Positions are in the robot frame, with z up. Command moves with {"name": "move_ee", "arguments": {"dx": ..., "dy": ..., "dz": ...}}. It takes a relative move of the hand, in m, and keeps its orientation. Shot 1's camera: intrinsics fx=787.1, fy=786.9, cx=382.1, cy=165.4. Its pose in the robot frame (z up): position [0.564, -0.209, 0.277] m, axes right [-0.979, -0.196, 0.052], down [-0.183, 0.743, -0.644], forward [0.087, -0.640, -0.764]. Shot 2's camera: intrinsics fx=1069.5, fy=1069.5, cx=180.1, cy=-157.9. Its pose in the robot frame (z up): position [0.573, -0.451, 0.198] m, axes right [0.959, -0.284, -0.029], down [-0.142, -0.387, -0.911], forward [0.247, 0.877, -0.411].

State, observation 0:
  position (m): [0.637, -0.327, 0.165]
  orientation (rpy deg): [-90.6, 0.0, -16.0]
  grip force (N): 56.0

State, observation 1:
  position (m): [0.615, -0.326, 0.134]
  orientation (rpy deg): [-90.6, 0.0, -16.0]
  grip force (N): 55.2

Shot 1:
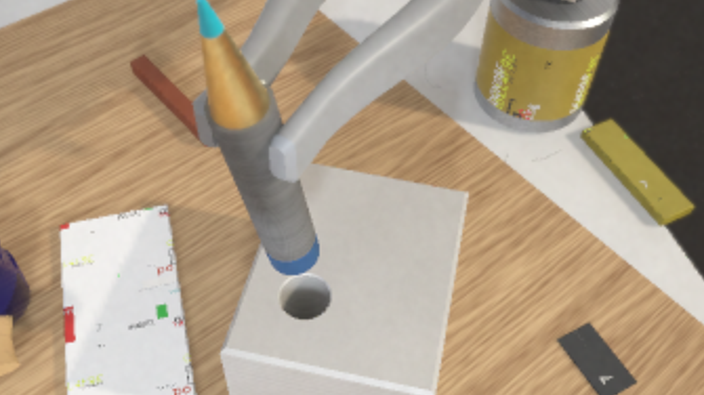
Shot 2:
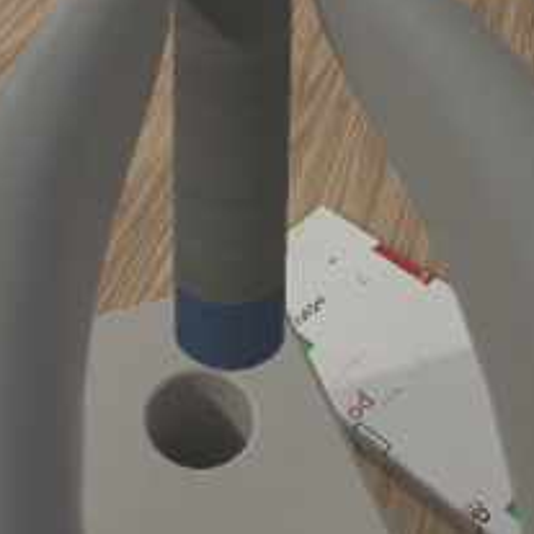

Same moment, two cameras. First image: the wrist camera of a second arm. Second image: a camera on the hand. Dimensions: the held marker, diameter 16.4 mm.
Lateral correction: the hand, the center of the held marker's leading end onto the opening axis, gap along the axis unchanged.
{"name": "move_ee", "arguments": {"dx": -0.004, "dy": 0.003, "dz": 0.000}}

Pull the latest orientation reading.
[-90.6, 0.0, -16.0]

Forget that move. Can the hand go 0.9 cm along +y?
{"name": "move_ee", "arguments": {"dx": 0.000, "dy": 0.009, "dz": 0.000}}
